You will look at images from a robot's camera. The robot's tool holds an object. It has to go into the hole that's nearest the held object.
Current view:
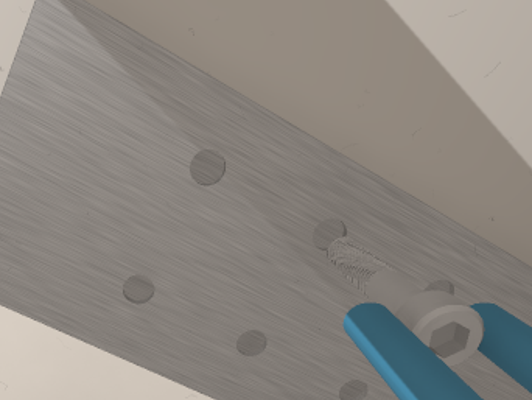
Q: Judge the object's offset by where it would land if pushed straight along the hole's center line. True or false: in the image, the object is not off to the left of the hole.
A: True
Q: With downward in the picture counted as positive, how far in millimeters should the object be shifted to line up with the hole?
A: -3.2 mm
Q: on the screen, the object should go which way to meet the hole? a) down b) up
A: b
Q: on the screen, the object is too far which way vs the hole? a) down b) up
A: a
